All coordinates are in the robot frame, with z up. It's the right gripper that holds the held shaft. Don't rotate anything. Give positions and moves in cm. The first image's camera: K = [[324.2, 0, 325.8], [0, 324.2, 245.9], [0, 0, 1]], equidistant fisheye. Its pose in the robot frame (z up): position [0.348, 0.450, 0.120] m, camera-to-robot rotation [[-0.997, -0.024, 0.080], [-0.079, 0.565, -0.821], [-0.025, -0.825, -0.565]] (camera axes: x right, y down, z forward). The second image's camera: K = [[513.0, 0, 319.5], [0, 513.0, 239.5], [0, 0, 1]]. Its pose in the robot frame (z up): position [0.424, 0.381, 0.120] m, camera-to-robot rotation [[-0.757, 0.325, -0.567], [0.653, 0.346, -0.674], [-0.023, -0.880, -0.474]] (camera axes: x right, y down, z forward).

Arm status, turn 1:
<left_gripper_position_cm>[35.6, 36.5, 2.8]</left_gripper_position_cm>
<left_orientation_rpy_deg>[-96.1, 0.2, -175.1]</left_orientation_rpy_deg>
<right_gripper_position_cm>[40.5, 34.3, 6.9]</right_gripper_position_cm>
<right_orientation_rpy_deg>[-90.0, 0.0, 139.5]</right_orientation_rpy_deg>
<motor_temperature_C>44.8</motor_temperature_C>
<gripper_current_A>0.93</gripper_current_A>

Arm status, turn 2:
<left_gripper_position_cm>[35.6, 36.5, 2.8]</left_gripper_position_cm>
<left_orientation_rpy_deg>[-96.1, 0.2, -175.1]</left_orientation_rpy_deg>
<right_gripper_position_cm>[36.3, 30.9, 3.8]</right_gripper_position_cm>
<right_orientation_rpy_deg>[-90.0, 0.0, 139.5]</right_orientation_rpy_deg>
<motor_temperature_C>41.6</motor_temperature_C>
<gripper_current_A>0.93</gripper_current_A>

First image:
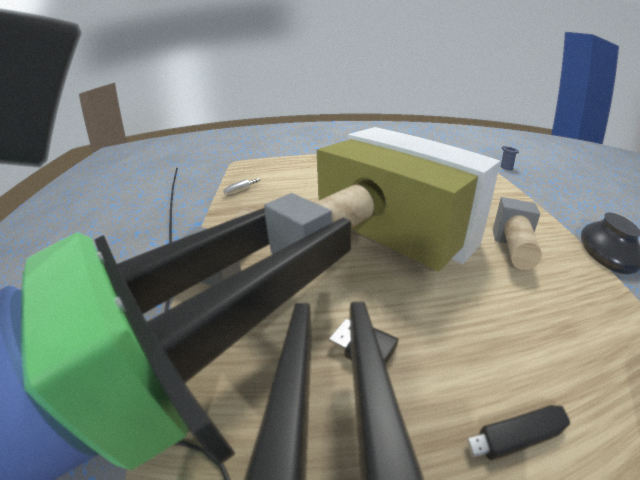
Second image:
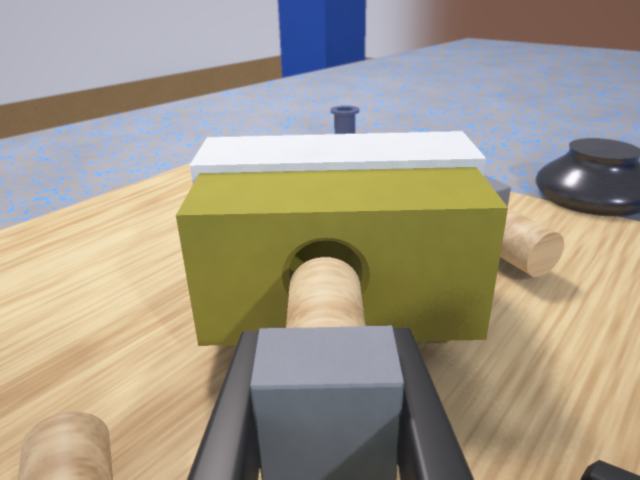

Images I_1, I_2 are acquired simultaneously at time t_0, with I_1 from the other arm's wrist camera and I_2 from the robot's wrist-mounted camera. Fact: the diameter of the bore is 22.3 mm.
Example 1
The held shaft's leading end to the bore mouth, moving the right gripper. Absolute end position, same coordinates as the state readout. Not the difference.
[35.8, 30.4, 3.7]

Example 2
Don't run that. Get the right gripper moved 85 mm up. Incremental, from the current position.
[0.0, 0.0, 8.5]
